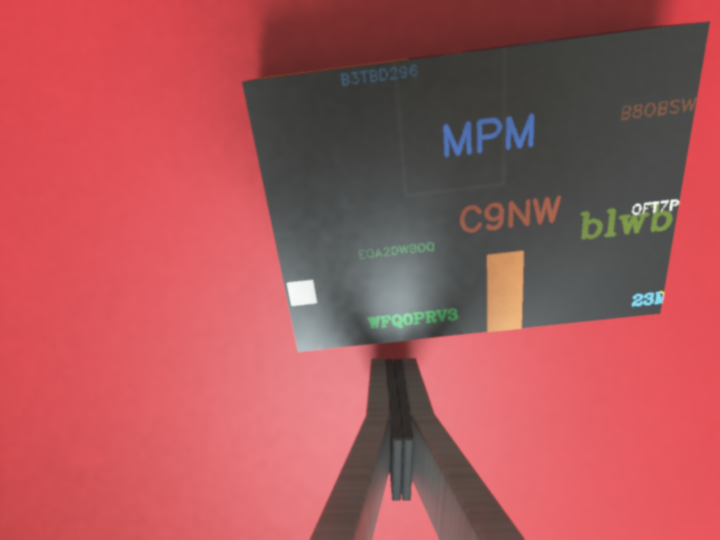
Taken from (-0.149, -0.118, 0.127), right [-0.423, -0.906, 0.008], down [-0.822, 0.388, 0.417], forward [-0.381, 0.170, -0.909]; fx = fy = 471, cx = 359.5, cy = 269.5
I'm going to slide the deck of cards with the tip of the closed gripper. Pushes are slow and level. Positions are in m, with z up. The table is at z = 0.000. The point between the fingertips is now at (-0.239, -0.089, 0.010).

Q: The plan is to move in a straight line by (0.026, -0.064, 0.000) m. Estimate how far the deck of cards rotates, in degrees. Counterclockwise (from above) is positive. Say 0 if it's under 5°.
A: 25

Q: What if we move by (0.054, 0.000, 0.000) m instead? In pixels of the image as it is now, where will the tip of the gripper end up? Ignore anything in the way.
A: (313, 240)

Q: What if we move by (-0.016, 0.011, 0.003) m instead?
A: (382, 439)

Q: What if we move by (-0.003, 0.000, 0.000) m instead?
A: (396, 392)
